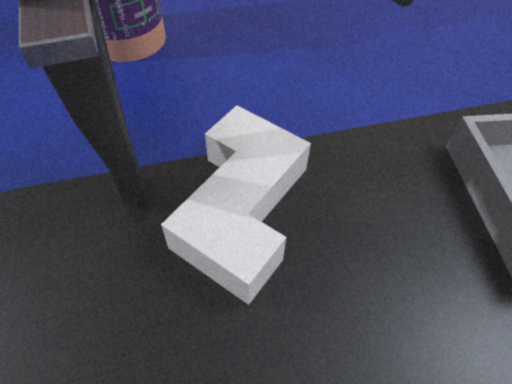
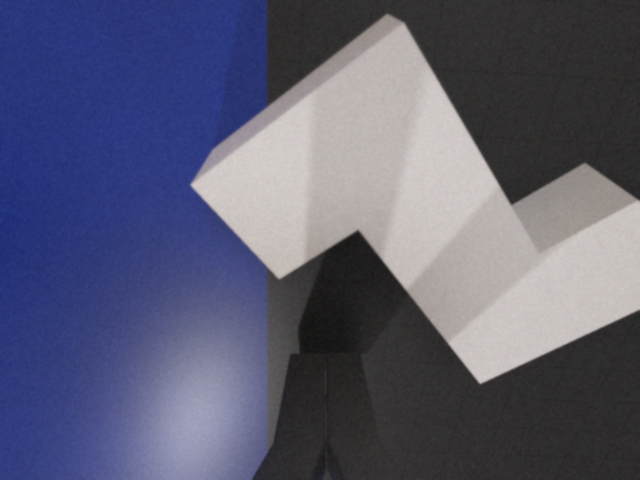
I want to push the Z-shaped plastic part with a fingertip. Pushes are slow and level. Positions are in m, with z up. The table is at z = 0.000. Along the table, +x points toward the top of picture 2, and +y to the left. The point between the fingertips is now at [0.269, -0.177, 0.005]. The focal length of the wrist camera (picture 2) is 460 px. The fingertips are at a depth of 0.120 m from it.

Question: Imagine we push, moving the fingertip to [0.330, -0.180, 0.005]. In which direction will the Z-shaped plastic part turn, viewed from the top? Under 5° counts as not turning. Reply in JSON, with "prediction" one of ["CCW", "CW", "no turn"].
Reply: {"prediction": "CW"}

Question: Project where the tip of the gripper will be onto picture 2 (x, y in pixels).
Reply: [344, 135]

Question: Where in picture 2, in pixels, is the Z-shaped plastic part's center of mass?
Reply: [438, 218]
